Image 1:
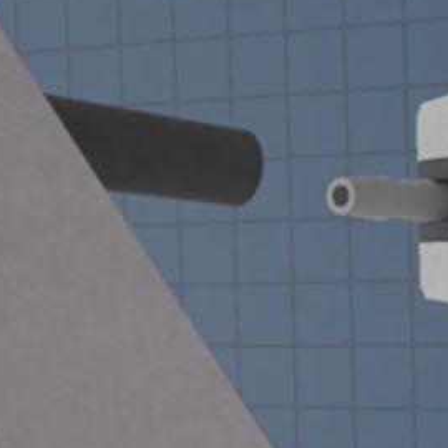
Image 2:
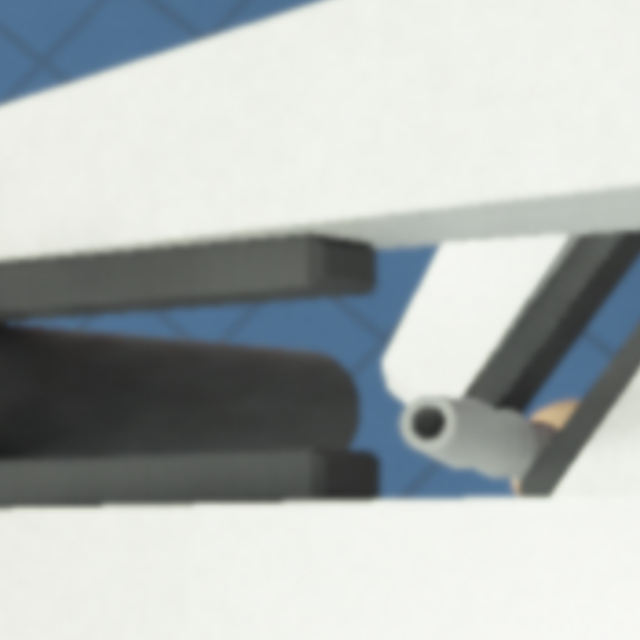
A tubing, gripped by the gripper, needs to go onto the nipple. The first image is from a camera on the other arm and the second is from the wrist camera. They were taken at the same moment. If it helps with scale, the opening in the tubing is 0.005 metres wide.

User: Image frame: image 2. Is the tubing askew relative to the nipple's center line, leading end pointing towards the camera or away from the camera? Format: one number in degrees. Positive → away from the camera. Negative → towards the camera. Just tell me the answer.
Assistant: -8
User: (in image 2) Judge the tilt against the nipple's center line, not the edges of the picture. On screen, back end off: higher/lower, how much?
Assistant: Lower, 6°
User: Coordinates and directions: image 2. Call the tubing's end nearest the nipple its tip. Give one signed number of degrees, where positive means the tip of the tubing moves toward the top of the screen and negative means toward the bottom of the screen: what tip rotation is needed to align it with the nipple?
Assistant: -6
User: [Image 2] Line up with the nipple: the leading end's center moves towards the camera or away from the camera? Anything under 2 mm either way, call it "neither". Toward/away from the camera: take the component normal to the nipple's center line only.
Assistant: Towards
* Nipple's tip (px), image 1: [340, 195]
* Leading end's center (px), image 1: [241, 168]
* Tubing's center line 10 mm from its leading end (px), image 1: [145, 154]
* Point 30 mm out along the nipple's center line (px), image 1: [88, 182]
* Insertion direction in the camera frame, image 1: [0.56, -0.02, 0.83]
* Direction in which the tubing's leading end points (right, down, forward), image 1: [0.68, 0.06, 0.73]
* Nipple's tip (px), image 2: [428, 422]
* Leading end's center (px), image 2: [310, 411]
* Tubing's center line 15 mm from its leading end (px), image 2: [164, 403]
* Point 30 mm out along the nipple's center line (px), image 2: [226, 365]
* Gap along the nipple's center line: 11 mm
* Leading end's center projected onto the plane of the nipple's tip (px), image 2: [379, 430]
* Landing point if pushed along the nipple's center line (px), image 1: [322, 174]
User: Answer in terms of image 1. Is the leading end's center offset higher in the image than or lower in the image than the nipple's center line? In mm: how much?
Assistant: 2 mm higher
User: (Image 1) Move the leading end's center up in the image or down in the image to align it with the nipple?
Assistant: Down
